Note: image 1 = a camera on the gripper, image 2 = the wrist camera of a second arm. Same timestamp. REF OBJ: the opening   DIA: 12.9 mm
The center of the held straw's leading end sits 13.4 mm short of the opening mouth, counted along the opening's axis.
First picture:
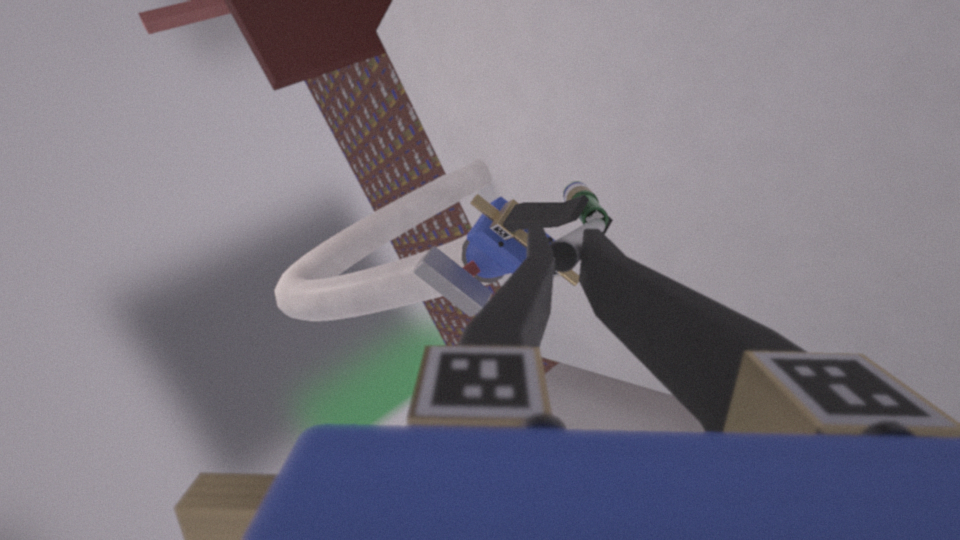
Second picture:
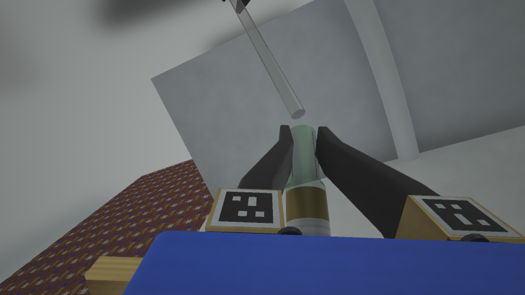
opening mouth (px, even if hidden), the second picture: (301, 133)
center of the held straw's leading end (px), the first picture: (596, 226)

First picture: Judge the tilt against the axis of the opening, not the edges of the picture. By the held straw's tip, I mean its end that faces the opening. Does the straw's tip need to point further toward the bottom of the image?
No
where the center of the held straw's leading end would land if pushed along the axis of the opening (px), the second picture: (299, 131)
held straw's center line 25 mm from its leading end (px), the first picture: (593, 228)
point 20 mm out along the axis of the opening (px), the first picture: (602, 229)
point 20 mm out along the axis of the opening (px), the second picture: (299, 107)
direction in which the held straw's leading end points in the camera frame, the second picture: [0.33, 0.80, -0.50]
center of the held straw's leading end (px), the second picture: (298, 114)

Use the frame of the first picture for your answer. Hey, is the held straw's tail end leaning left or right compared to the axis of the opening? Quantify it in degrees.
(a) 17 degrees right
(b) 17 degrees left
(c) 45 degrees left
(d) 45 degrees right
b
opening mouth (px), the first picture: (595, 219)
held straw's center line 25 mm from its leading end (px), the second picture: (283, 86)
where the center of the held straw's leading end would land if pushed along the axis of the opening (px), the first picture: (592, 219)

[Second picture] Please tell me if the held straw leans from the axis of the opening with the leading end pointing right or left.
right

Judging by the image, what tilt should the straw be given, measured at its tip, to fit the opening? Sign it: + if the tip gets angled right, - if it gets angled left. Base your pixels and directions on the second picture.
-21°
